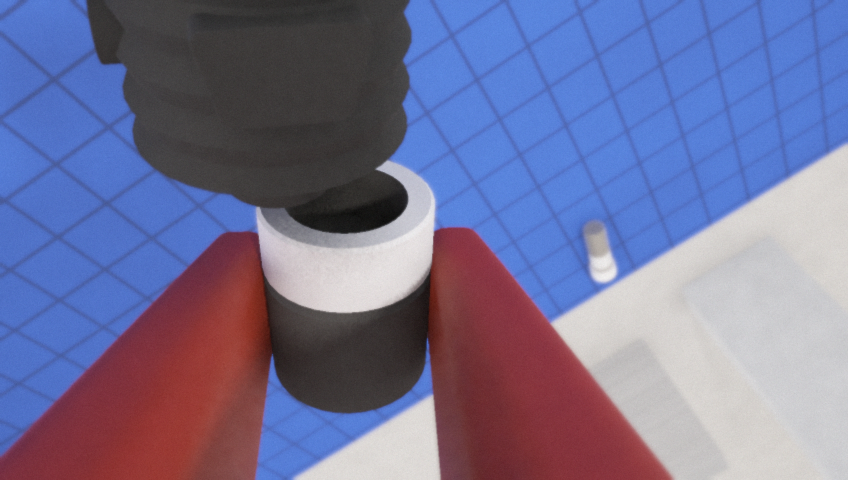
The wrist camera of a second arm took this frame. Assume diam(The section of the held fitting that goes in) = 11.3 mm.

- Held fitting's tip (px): (278, 176)
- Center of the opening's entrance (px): (346, 197)
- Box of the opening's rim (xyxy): [283, 165, 408, 233]
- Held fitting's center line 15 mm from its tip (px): (267, 32)
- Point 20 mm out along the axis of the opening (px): (340, 3)
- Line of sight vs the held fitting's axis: 55.4 degrees
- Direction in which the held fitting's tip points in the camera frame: [-0.06, 0.77, 0.64]
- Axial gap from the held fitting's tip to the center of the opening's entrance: 3 mm
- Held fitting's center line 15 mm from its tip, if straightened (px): (265, 28)
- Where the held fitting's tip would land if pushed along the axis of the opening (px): (280, 199)

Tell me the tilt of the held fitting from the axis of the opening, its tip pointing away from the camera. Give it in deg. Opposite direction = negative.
3.4

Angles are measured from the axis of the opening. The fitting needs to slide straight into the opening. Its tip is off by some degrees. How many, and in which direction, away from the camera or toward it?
3.4 degrees, away from the camera.
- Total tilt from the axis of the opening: 3.5 degrees
